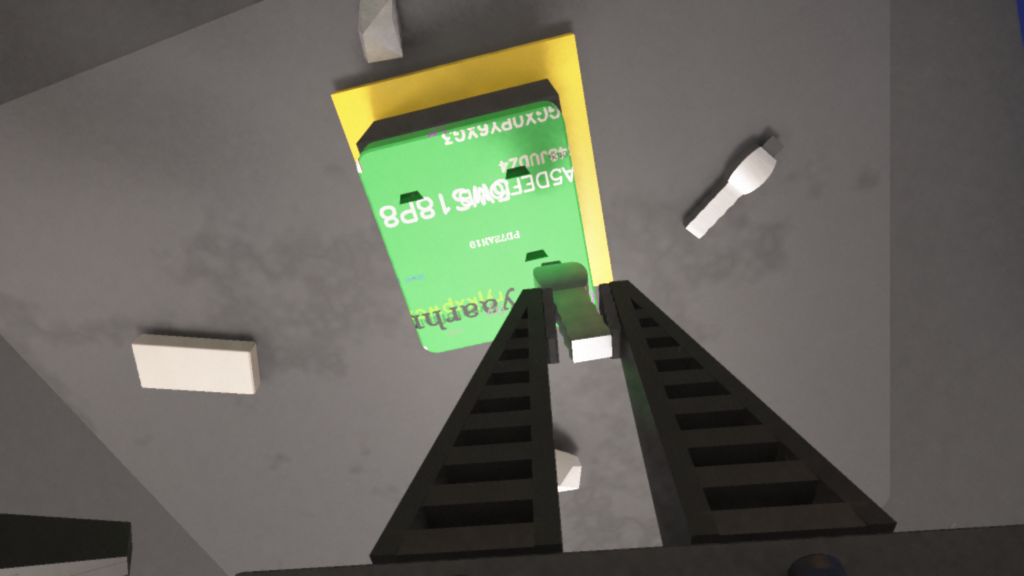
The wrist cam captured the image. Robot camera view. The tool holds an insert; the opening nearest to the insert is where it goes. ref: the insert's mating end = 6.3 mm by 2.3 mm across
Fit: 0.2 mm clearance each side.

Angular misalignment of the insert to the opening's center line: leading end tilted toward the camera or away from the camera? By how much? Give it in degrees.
Away, 5°
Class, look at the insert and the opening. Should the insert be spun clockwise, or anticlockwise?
anticlockwise
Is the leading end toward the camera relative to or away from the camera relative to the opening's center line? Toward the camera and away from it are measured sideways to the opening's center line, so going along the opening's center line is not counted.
Toward
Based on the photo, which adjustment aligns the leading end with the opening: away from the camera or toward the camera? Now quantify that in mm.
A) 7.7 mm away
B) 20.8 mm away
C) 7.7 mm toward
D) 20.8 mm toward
A
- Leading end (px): (551, 265)
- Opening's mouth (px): (535, 255)
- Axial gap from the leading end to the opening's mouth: 23.7 mm
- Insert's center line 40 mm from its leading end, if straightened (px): (575, 363)
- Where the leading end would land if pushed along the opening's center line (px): (541, 228)
